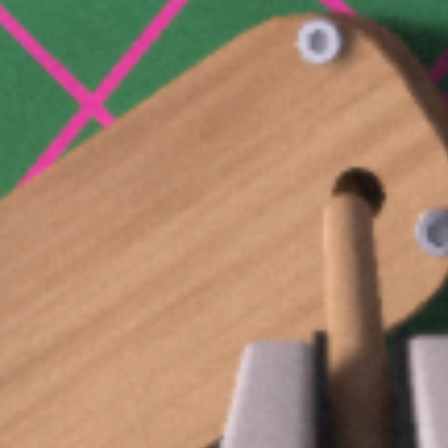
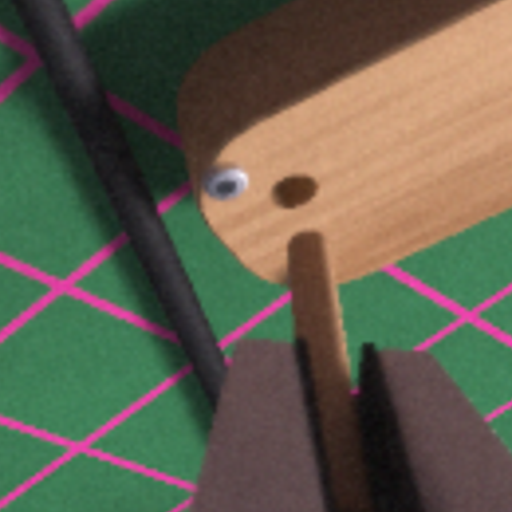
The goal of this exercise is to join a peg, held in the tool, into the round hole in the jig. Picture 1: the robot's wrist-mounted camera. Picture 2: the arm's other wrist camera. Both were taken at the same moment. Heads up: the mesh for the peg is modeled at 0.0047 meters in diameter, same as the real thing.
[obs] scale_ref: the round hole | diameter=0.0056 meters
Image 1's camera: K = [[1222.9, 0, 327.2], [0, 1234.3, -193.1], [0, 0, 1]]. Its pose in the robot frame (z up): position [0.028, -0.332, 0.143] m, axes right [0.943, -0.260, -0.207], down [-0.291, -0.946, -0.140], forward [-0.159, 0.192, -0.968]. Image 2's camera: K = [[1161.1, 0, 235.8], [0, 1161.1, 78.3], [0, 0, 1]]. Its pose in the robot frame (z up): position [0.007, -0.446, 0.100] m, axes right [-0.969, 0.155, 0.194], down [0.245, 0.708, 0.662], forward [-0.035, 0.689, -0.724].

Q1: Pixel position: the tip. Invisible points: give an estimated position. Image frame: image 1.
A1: x=347, y=214

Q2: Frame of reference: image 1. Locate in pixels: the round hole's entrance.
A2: x=358, y=195

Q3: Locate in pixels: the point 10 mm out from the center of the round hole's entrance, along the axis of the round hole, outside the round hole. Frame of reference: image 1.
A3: x=339, y=213

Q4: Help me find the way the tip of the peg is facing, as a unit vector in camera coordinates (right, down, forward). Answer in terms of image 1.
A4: [-0.02, -0.20, 0.98]

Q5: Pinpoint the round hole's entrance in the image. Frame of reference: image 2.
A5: x=294, y=191

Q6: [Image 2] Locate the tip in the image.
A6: x=308, y=247

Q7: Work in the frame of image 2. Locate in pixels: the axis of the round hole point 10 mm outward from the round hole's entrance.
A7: x=315, y=260

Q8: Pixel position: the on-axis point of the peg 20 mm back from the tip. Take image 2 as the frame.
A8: x=321, y=357

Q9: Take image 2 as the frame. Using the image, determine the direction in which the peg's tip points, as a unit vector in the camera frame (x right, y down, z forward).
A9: [0.00, -0.37, 0.93]

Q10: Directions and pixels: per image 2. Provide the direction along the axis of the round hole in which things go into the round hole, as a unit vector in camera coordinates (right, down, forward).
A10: [-0.19, -0.66, 0.72]

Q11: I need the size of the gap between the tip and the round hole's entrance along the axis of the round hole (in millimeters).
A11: 8

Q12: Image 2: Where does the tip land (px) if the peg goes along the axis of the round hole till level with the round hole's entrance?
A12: x=290, y=189

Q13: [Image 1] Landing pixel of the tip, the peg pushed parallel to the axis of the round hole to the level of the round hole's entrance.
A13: x=363, y=199

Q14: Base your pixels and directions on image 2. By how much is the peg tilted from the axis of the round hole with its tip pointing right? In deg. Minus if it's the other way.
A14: 5.1

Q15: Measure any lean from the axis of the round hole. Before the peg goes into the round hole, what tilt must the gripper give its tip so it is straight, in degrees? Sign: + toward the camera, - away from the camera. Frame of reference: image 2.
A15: +23.0°

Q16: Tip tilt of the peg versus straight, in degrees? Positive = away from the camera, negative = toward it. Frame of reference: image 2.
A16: +23.0°

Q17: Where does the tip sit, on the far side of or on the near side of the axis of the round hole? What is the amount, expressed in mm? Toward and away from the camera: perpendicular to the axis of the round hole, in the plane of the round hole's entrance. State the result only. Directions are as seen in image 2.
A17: 1 mm to the near side

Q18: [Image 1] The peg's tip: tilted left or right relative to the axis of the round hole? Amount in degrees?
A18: 12.4 deg left
